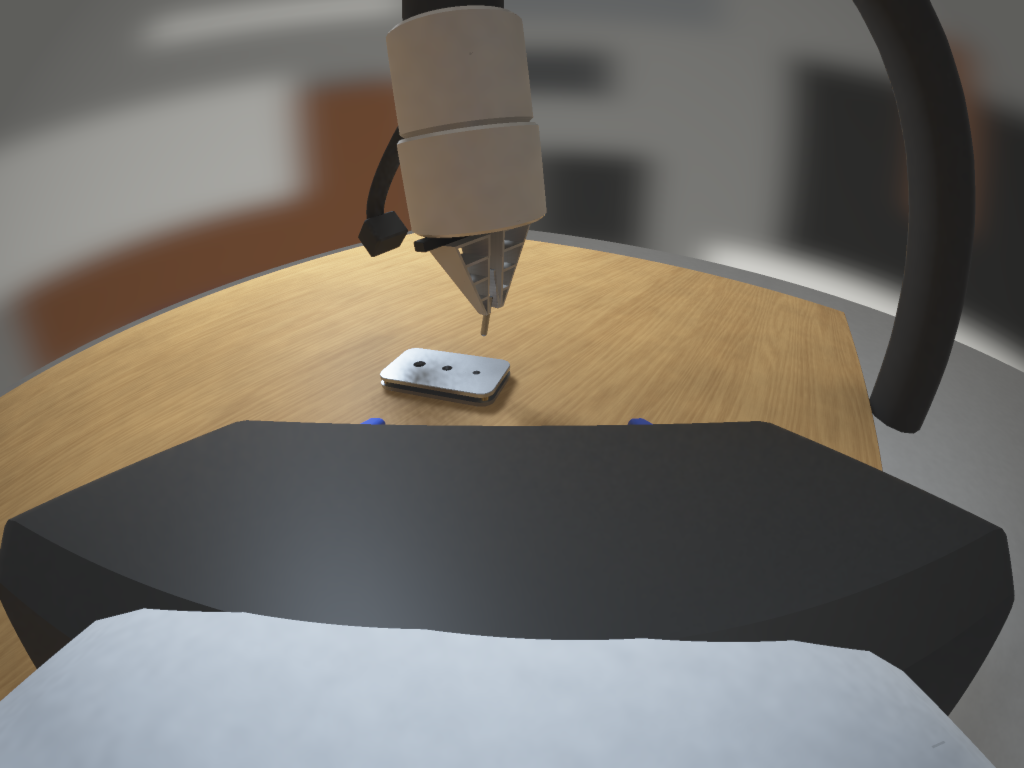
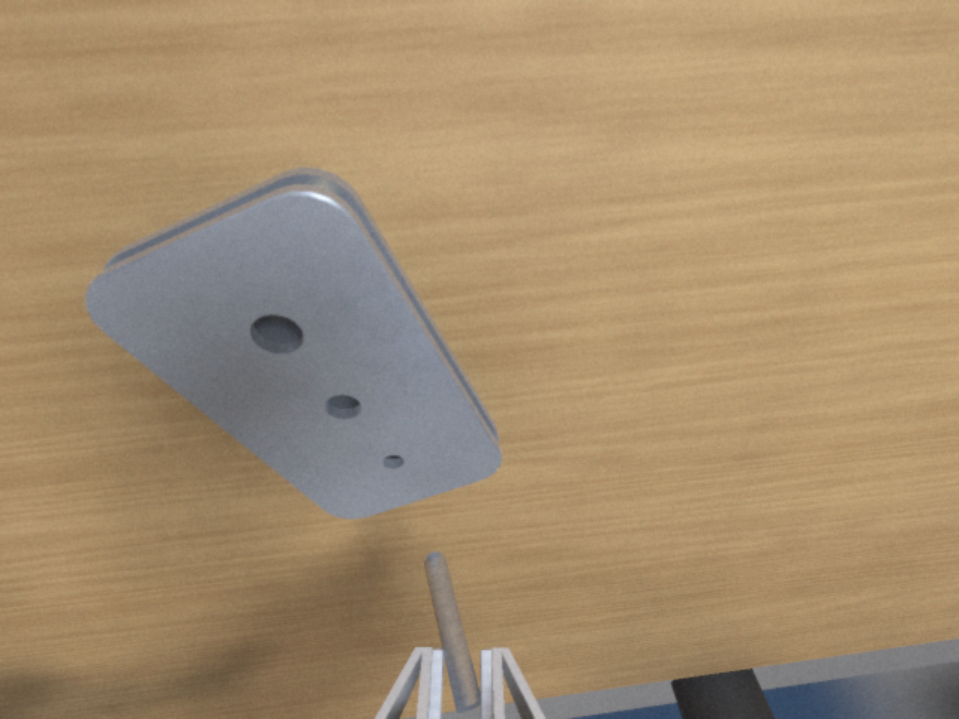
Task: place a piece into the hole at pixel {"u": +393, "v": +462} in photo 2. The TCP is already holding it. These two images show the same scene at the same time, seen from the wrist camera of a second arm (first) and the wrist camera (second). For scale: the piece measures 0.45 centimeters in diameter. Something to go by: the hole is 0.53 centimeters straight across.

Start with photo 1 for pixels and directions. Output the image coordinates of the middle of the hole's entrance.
(476, 372)
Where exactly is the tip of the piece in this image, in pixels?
(483, 336)
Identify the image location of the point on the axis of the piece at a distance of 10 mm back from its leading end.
(485, 321)
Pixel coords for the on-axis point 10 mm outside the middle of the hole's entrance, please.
(475, 359)
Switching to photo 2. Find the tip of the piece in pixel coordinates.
(432, 553)
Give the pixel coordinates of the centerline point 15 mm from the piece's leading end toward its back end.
(451, 631)
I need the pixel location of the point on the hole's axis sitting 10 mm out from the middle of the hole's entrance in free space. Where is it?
(392, 499)
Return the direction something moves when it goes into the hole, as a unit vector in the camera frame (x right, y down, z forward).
[-0.11, -0.67, 0.73]
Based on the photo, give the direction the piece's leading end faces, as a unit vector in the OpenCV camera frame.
[-0.29, -0.70, 0.65]
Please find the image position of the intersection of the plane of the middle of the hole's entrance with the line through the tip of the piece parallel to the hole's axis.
(428, 458)
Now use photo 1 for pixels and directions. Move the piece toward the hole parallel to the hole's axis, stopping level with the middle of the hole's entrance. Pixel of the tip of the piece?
(484, 367)
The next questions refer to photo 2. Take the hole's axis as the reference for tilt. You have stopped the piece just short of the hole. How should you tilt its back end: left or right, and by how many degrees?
Left, 10.6°
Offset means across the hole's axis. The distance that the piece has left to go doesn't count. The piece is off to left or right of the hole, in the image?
Right
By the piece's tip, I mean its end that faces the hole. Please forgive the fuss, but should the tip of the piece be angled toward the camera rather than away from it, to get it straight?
No
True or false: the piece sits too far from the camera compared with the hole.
False
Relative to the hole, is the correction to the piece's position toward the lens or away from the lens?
Away from the lens
